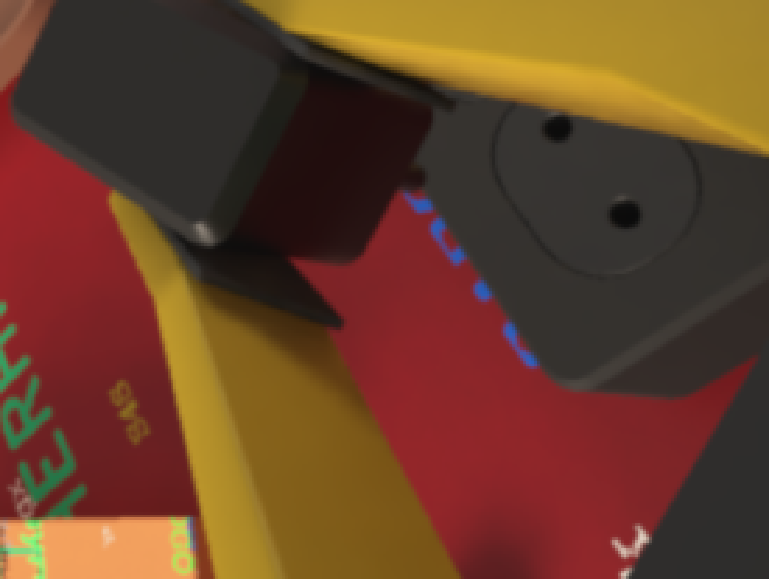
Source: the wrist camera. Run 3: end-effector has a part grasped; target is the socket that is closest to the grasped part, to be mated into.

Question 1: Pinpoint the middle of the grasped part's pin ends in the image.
(352, 146)

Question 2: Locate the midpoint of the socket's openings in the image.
(589, 169)

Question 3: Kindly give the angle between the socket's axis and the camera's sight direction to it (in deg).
28°

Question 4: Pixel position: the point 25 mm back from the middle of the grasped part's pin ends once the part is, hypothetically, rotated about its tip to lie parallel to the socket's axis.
(232, 119)

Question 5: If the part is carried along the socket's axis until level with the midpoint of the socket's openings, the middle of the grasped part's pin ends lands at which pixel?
(627, 209)

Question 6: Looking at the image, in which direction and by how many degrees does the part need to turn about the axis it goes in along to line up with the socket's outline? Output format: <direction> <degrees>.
clockwise 26

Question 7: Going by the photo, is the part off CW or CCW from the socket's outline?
It's off 26° CCW.

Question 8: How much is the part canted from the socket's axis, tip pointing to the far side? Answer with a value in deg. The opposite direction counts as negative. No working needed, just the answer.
9

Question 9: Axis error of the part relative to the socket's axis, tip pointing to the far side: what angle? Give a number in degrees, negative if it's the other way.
9

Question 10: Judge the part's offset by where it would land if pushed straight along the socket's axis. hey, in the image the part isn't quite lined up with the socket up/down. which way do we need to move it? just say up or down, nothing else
up

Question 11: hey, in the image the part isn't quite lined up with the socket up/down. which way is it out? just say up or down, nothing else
down

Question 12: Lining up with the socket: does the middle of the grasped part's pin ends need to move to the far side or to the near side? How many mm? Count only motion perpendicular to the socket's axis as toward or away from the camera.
Far side, 8 mm

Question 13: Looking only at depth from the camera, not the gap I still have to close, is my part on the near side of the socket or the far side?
It's on the near side.

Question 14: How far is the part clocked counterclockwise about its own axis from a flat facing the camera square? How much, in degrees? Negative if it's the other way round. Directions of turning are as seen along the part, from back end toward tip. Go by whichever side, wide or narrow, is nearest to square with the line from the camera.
-12
